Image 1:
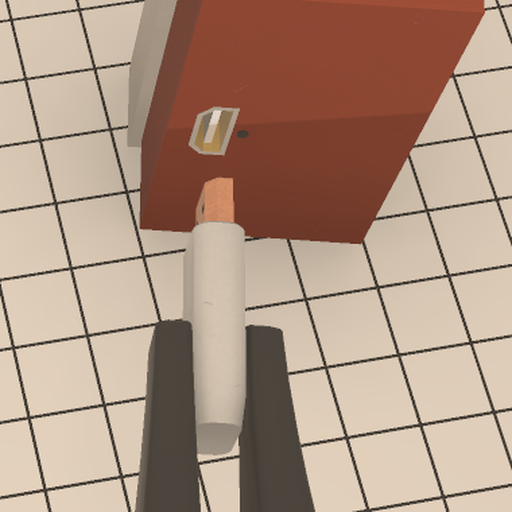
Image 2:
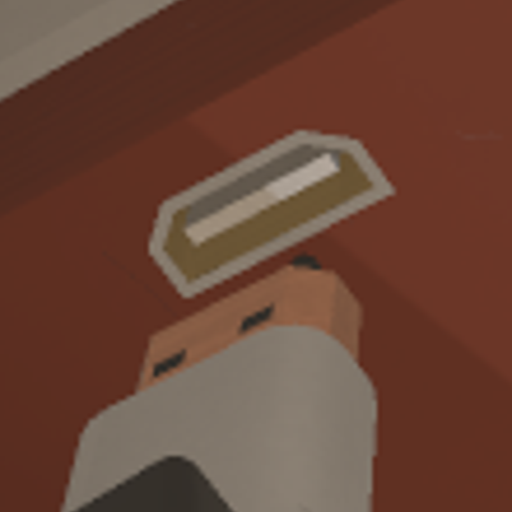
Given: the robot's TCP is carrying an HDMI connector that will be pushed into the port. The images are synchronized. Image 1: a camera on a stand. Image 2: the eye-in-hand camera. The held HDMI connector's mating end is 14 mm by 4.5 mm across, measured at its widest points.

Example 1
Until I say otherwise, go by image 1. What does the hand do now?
It's lined up and straight, so guide it straight in.
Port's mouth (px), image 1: (212, 131)
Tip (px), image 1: (213, 196)
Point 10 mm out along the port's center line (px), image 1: (212, 181)
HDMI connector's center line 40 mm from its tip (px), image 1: (213, 412)
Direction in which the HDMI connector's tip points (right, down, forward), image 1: [0.06, -0.91, 0.41]
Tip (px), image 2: (241, 326)
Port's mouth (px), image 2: (259, 206)
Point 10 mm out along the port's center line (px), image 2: (244, 296)
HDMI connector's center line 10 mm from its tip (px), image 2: (224, 433)
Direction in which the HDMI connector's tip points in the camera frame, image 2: [0.13, -0.36, 0.92]
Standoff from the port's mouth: 12.9 mm
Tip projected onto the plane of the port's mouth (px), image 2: (261, 209)
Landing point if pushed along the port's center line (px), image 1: (213, 131)
